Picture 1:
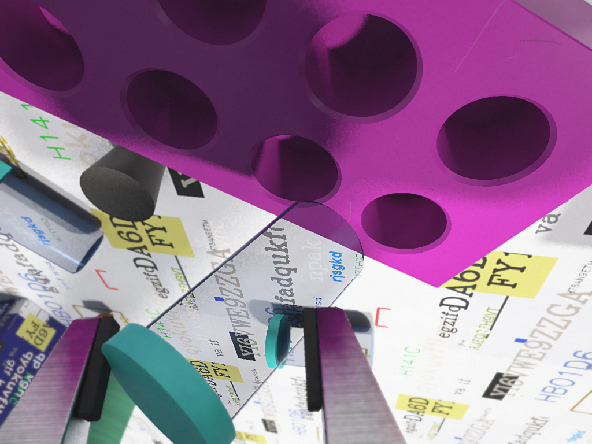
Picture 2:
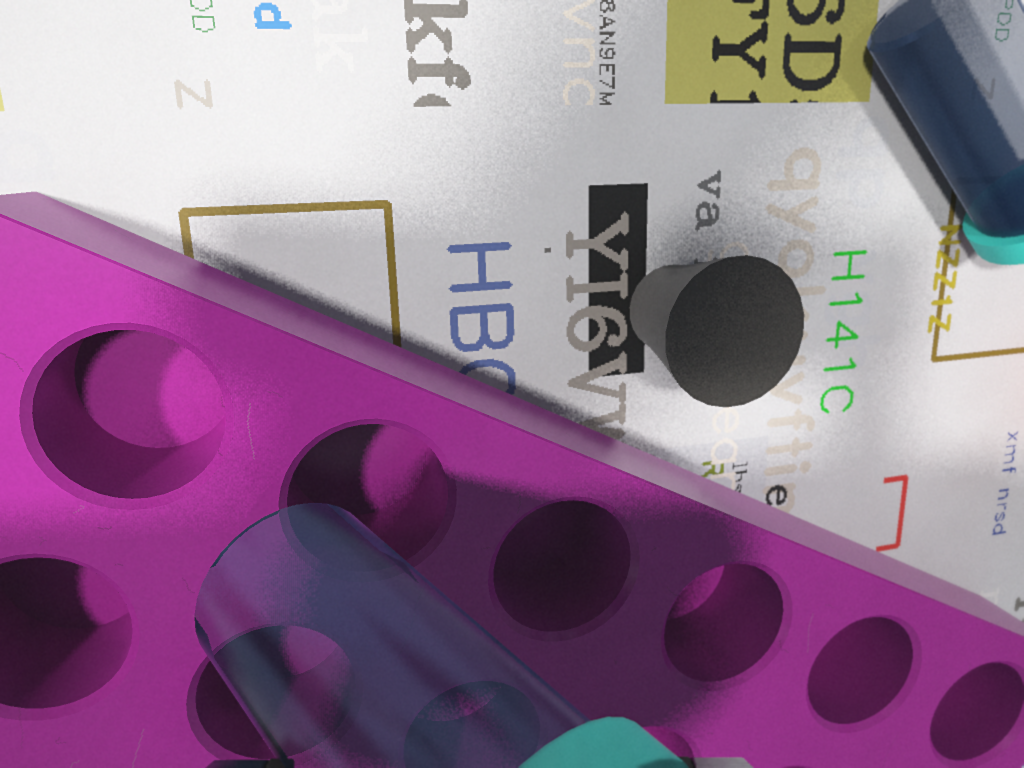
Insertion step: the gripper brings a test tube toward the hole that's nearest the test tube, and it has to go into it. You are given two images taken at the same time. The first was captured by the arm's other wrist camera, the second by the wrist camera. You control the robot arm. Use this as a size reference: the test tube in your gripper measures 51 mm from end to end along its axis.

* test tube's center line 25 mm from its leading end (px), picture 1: [256, 307]
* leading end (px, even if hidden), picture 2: [286, 585]
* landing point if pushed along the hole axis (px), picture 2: [288, 512]
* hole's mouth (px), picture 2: [370, 502]
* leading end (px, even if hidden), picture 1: [324, 239]
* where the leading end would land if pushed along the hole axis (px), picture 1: [336, 177]
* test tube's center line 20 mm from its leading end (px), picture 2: [372, 680]

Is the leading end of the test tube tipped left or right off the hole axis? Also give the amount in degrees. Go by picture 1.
27° right

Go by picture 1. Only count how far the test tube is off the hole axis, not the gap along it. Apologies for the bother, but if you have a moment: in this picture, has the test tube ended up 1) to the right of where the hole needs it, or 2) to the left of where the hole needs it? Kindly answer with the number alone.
1

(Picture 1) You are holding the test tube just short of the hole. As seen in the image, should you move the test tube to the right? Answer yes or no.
No
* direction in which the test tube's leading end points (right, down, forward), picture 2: [-0.65, -0.32, 0.69]
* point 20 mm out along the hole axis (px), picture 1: [277, 228]
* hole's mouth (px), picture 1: [293, 173]

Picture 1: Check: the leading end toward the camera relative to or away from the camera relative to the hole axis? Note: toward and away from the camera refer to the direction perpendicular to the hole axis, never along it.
toward

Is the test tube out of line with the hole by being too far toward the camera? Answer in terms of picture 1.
Yes
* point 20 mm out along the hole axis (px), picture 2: [384, 565]
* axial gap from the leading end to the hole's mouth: 22 mm

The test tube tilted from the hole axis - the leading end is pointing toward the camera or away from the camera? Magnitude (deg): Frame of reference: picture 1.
3° away

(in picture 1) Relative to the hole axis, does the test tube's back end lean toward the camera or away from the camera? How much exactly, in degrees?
3° toward
